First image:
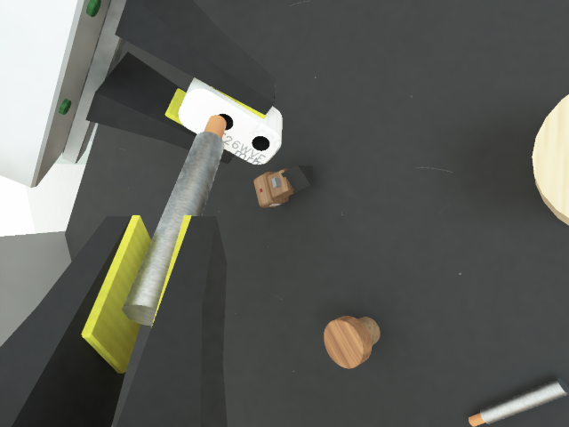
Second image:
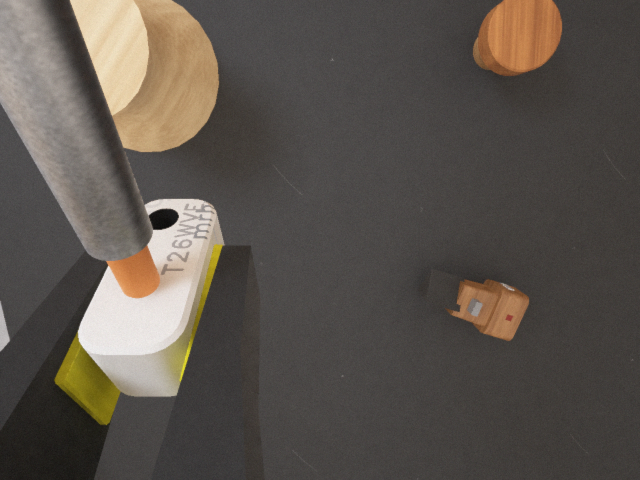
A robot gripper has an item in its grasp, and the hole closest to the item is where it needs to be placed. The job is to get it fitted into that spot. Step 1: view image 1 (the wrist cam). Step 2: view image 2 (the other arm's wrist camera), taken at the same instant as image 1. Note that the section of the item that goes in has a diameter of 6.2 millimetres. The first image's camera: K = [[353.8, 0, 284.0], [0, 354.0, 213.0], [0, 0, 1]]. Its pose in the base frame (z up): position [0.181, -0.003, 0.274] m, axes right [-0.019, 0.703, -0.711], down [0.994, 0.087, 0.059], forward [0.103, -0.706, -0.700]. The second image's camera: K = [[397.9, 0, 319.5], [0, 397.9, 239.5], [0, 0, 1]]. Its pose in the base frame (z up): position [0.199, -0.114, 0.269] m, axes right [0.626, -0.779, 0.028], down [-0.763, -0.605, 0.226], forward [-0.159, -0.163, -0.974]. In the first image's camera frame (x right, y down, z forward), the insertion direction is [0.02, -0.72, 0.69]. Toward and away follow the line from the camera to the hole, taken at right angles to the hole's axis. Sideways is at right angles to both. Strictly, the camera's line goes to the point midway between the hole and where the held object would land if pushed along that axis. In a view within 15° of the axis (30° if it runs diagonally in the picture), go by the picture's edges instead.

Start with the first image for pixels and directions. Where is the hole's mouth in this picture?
x=224, y=122

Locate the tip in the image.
x=217, y=122

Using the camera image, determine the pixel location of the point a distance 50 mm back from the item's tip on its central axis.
x=174, y=237

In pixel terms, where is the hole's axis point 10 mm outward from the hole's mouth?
x=219, y=139

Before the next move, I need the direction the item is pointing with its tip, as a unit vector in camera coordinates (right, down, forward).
[0.08, -0.74, 0.67]

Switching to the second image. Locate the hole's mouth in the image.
x=138, y=277

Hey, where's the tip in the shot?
x=141, y=283

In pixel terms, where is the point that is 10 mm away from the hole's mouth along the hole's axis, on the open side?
x=117, y=236

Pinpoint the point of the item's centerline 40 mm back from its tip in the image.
x=28, y=39

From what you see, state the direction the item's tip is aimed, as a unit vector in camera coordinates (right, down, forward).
[-0.06, 0.67, 0.74]

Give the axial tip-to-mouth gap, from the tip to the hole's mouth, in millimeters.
0 mm

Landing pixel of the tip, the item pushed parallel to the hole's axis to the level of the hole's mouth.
x=142, y=285

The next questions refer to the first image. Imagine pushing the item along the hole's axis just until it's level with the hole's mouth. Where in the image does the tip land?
x=217, y=121

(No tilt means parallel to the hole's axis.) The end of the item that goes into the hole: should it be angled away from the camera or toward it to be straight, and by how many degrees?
Away from the camera, 3°

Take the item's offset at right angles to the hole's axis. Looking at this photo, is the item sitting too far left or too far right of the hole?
It's sitting too far left.

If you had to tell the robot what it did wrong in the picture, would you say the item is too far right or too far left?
I'd say it's too far left.

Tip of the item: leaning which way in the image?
Right

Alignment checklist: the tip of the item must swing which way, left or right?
left

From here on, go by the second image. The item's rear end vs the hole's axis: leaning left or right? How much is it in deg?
right, 1°
